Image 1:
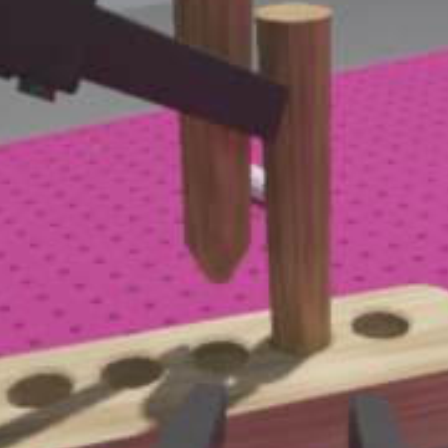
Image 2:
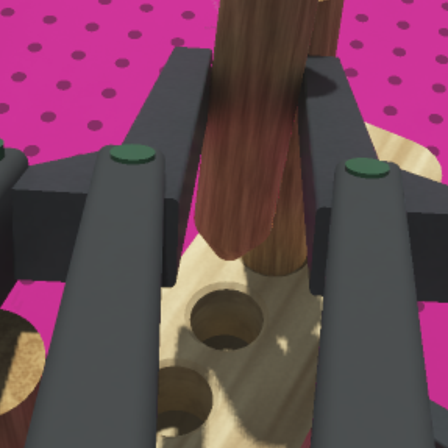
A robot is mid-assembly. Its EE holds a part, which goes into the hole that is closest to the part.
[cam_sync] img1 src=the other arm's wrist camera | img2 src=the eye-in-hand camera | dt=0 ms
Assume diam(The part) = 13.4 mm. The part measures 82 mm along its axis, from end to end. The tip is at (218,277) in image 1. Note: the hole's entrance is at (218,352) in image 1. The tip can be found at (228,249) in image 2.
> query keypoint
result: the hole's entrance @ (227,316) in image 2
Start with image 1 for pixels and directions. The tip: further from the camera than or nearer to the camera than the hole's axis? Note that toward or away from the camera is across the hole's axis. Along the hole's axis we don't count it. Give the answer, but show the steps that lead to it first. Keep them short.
Image 1: tip at (218,277), hole at (218,352)
Image 2: tip at (228,249), hole at (227,316)
Let g be the gap along the axis, d the offset away from image 1's camera, and s the offset to the right in image 1
s ≈ 1.6 mm
In image 1 it looks 15.3 mm out along the axis: 0.85 g + 0.52 d = 15.3
In image 2 it looks -0.4 mm across the axis (right is positive): -0.79 d + 0.61 s = -0.4
Solving: g = 16.9 mm, d = 1.7 mm
So: Further
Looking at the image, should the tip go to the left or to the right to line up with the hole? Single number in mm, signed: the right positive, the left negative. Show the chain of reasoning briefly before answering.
Tip at (218,277), hole at (218,352)
Gap along the axis ≈ 16.9 mm
Pushed straight in, it lands at (225,347)
Its miss has a component of 7.3 px to the right
Scale that way ≈ 4.58 px/mm
Offset = 7.3 / 4.58 = 1.6 mm
So: -1.6
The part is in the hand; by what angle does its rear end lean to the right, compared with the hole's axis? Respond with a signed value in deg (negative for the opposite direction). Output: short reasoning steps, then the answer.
Tip at (218,277)
50 mm back along its center line: (212,13)
If it were straight, that would be at (194,11)
The difference has a component of 17.7 px to the right
At about 5.88 px/mm, that's 17.7 / 5.88 = 3.0 mm
Its rear end leans asin(3.0 / 50) = 3° that way, so its tip points to the left
So: 3
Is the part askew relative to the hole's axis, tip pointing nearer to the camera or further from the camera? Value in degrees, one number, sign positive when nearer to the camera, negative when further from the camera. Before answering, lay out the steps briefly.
Tip at (218,277)
50 mm back along its center line: (212,13)
If it were straight, that would be at (194,11)
The difference has a component of 2.5 px nearer to the camera
At about 1.33 px/mm, that's 2.5 / 1.33 = 1.9 mm
Its rear end leans asin(1.9 / 50) = 2° that way, so its tip points further from the camera
So: -2
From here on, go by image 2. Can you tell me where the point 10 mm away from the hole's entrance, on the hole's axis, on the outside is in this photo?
(228,284)
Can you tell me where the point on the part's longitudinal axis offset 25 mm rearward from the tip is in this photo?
(244,149)
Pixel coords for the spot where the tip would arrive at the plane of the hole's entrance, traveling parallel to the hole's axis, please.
(225,305)
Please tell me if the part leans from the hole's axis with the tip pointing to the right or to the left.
Left
